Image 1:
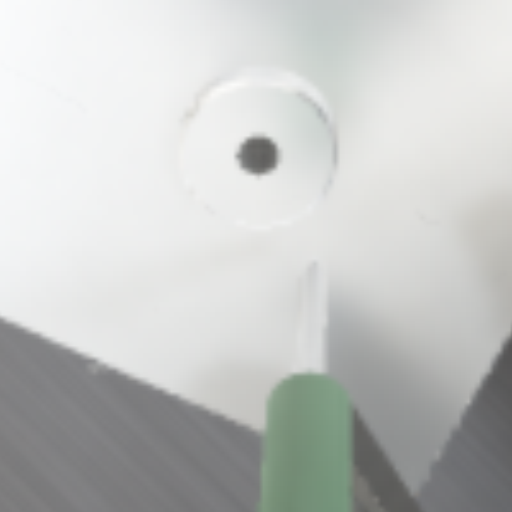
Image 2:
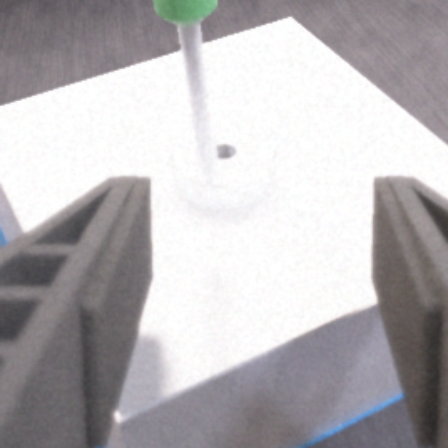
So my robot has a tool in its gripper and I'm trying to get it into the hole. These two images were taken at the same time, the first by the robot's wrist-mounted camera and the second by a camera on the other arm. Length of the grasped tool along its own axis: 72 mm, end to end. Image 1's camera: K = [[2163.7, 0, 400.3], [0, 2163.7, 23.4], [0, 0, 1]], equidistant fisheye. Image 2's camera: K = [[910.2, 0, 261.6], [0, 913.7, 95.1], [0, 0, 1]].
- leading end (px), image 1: [314, 261]
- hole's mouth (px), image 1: [257, 155]
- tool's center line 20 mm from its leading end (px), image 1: [310, 377]
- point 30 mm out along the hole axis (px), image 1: [243, 305]
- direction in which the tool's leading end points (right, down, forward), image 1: [-0.02, -0.35, 0.94]
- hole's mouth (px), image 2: [223, 151]
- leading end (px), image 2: [210, 186]
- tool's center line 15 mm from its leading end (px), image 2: [196, 83]
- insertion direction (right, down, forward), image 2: [0.04, 0.83, 0.56]
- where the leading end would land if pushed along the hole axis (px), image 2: [212, 202]
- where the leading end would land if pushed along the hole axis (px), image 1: [314, 249]
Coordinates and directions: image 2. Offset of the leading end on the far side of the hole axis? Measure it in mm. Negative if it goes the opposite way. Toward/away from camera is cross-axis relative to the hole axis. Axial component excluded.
-9.8
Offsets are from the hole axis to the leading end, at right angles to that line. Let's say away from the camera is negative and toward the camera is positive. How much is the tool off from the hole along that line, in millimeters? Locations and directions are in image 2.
+9.8 mm
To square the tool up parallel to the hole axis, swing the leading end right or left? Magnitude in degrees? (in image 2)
2° left
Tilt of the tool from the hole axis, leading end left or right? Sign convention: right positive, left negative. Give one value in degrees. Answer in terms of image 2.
+2
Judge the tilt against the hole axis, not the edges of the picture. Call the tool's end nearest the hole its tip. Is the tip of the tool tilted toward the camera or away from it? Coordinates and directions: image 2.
away
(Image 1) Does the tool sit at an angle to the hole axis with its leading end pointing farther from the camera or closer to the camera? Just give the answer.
closer
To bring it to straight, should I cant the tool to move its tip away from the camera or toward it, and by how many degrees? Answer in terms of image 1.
Tip away from the camera, 3°
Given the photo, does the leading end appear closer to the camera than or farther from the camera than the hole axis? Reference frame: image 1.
farther
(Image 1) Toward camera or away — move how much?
8.4 mm toward the camera.
